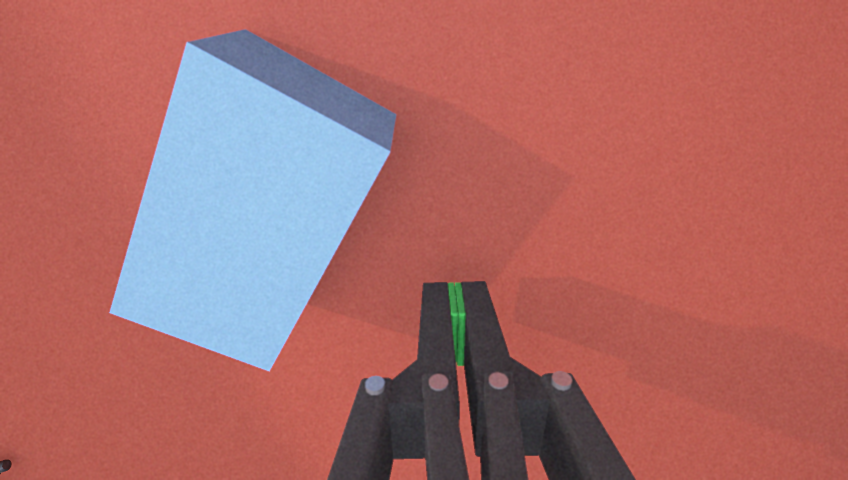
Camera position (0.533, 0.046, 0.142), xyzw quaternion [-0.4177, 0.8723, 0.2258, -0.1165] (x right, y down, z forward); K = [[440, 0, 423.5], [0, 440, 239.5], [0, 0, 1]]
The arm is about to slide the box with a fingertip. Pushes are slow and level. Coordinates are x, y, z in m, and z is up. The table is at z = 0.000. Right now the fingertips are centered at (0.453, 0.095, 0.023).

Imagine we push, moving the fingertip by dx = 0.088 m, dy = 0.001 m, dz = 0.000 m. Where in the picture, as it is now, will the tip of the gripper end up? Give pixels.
(248, 101)

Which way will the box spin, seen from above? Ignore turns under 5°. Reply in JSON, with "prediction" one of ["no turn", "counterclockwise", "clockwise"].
{"prediction": "counterclockwise"}

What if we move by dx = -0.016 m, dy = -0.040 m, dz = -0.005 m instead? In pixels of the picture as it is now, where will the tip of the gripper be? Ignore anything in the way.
(576, 269)
